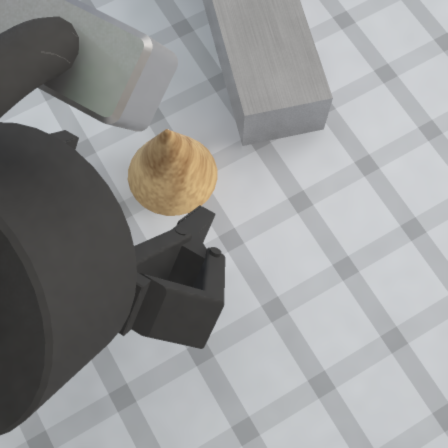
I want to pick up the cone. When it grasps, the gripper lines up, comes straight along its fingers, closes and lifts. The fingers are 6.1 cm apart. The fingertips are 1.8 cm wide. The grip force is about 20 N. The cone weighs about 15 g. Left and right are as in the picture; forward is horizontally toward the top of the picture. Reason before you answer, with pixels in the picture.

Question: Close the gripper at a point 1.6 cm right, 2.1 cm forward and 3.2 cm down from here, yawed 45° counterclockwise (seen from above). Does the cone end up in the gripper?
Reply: Open fingertips: (113, 188) and (236, 161)
Their height above the table: 1.3 cm
Way in: clear.
The fingers overlap it by 1.2 cm from their tips.
They meet a corner or a slope.
That's too steep for friction to hold.
Answer: No
